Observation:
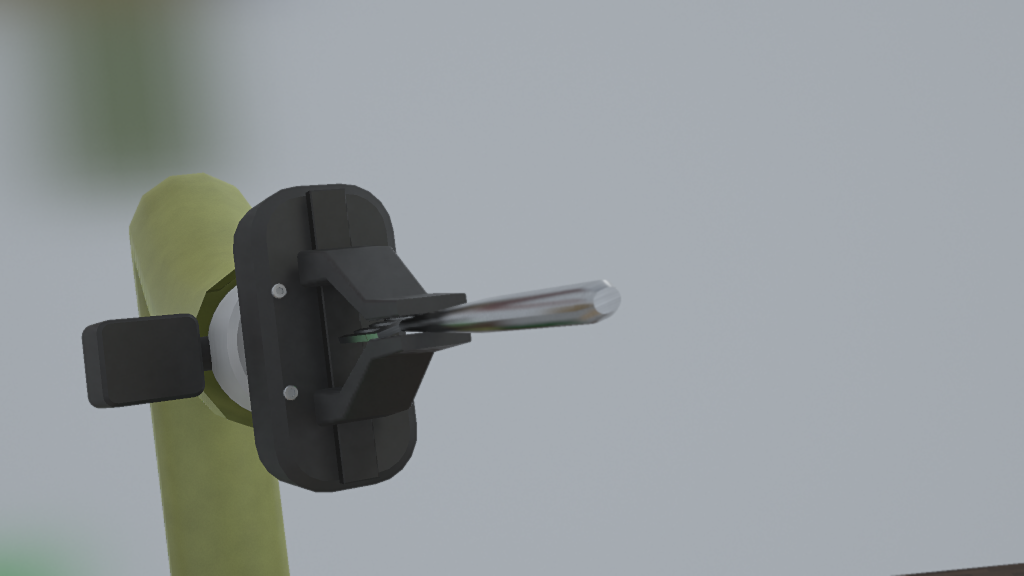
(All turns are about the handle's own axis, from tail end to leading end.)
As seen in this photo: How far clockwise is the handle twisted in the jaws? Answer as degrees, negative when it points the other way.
-15

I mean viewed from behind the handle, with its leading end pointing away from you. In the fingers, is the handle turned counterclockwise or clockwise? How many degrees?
15° clockwise

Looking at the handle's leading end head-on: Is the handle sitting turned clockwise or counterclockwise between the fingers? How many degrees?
15° counterclockwise
